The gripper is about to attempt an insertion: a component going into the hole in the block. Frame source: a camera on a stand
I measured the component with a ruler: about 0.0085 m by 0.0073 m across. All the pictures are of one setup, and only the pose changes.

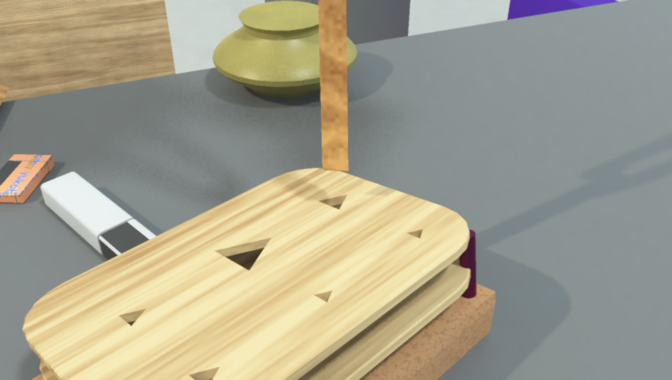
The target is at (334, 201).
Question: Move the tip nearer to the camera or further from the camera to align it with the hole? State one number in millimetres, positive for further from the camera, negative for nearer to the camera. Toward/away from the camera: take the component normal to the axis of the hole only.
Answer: +2

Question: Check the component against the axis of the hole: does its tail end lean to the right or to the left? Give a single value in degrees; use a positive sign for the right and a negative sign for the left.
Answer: +6

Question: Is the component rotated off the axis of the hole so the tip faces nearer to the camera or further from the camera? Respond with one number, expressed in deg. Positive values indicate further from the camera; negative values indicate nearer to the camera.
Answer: -8
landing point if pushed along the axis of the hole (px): (341, 204)

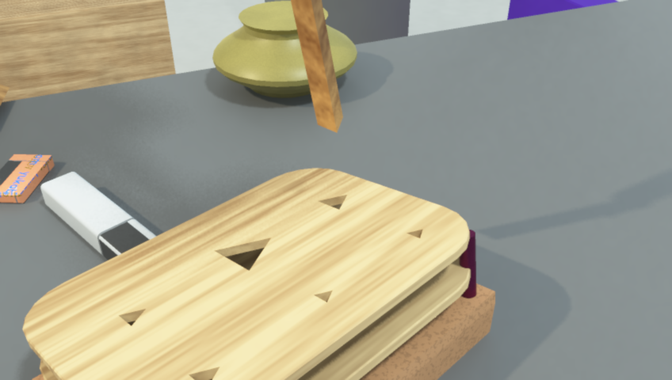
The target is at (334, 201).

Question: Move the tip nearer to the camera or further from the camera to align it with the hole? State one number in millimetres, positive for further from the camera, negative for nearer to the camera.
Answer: 0

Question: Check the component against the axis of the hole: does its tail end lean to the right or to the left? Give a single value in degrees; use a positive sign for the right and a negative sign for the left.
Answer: -3

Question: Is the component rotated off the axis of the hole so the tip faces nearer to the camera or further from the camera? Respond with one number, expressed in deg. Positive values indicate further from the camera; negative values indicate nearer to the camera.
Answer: +13
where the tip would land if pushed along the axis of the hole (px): (342, 200)

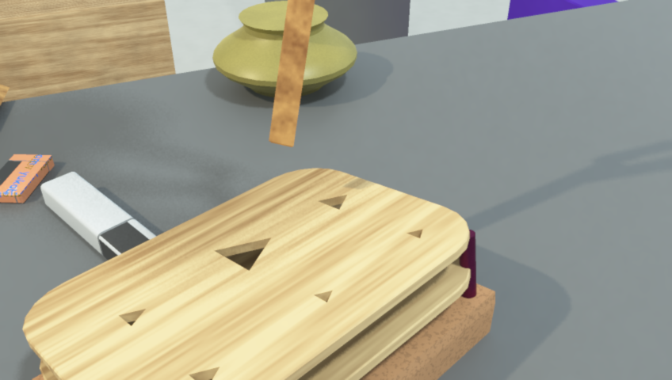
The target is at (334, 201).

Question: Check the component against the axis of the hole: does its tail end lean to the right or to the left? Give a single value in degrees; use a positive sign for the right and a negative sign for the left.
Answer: +17

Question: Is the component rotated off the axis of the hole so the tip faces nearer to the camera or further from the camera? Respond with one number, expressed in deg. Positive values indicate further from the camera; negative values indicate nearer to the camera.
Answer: -12
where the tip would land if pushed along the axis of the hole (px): (294, 206)

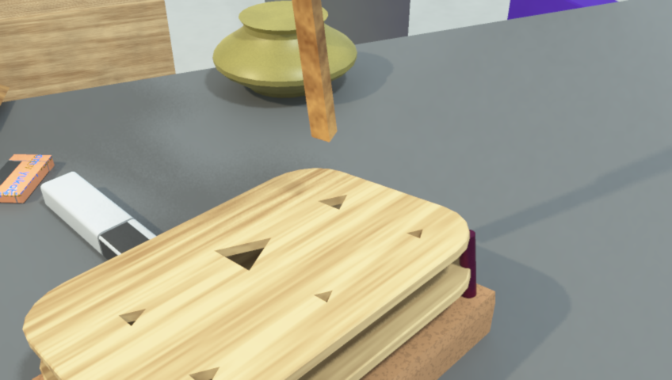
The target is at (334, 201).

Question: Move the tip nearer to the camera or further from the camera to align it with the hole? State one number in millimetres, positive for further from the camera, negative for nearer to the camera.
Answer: 0

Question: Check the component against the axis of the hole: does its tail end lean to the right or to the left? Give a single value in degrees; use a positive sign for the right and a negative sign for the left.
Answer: 0

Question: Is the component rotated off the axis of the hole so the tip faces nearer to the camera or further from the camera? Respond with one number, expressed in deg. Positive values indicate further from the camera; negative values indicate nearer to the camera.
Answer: 0
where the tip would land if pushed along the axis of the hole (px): (334, 201)

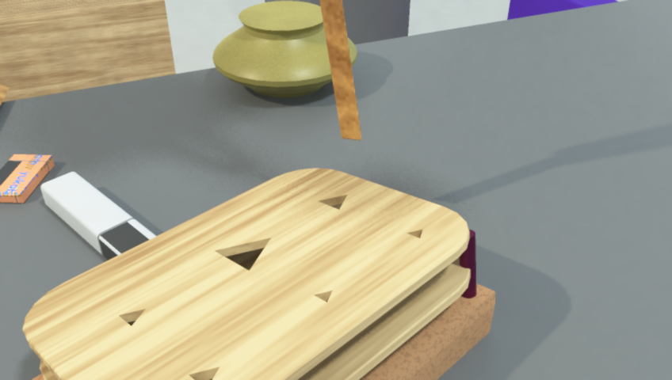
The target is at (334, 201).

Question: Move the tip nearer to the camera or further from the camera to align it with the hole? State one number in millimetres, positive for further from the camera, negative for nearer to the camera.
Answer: -33

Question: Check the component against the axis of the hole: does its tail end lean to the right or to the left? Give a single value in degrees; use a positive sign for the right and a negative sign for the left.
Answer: -2

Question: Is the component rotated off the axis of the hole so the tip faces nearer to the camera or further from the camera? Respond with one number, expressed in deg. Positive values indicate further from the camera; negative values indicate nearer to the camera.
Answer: +2
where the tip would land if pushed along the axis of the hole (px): (356, 157)

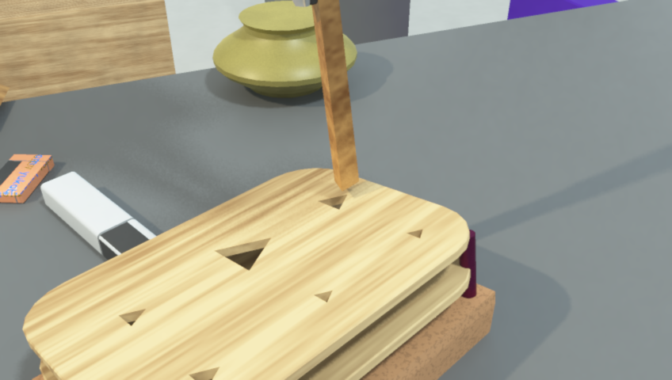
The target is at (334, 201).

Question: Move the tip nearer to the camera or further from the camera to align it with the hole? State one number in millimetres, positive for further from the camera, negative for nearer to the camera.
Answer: -3

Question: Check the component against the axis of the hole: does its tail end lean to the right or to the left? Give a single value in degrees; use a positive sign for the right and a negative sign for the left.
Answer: 0

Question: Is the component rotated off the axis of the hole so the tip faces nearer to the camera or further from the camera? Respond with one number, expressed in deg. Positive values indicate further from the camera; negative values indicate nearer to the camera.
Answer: 0
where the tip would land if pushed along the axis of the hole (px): (346, 195)

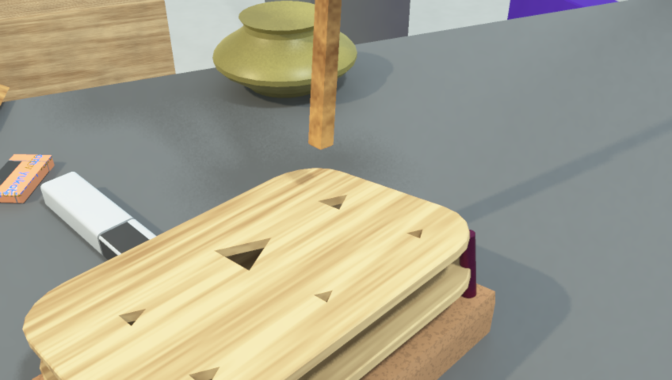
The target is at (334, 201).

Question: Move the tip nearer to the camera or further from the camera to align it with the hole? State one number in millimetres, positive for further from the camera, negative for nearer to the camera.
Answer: -11

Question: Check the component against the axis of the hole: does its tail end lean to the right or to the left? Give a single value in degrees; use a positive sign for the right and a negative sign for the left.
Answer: +11

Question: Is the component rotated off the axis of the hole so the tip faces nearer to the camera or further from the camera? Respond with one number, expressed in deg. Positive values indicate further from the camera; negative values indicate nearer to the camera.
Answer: -10
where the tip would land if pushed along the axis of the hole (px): (326, 187)

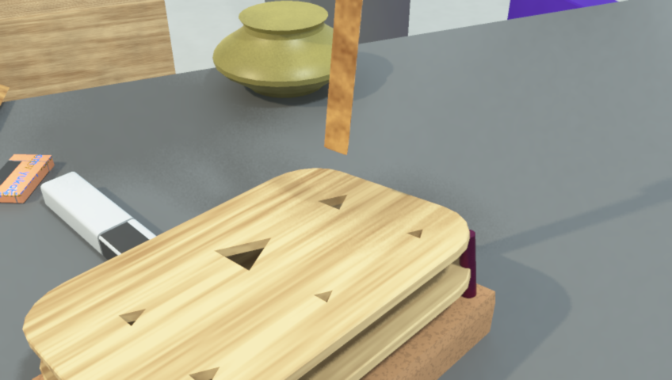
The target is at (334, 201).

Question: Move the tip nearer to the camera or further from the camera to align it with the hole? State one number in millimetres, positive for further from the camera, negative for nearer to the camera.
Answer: +7

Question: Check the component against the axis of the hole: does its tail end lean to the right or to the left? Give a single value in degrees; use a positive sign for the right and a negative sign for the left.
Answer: +11

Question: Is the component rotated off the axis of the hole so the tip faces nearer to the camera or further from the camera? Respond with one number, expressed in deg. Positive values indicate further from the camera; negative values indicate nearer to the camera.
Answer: +1
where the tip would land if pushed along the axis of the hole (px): (347, 210)
